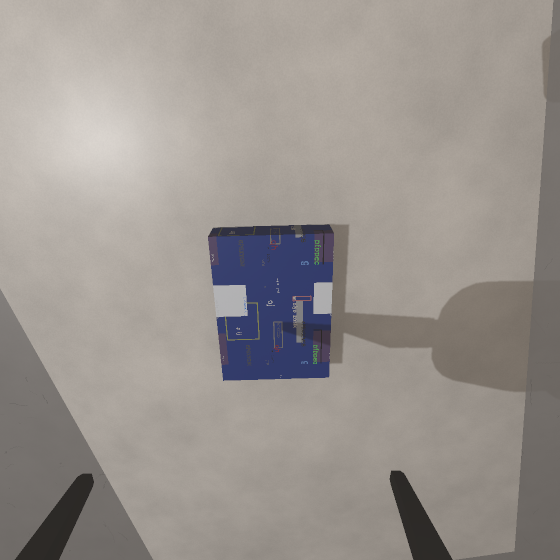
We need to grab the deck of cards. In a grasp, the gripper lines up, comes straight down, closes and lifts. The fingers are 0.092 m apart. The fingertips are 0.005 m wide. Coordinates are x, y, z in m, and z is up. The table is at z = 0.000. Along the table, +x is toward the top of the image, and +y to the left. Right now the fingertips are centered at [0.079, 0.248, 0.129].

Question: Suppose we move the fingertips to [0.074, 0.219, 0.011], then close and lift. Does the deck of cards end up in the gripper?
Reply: No

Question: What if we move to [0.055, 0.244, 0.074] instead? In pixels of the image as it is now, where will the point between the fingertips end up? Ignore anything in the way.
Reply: [262, 408]

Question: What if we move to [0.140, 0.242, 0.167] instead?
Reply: [241, 414]

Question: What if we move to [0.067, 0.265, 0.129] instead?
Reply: [190, 503]

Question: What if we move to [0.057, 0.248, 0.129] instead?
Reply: [245, 522]

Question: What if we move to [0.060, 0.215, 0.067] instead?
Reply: [321, 388]

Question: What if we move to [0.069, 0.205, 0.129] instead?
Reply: [376, 495]

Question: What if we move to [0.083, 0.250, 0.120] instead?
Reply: [237, 441]

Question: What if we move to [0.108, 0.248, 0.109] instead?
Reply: [243, 359]
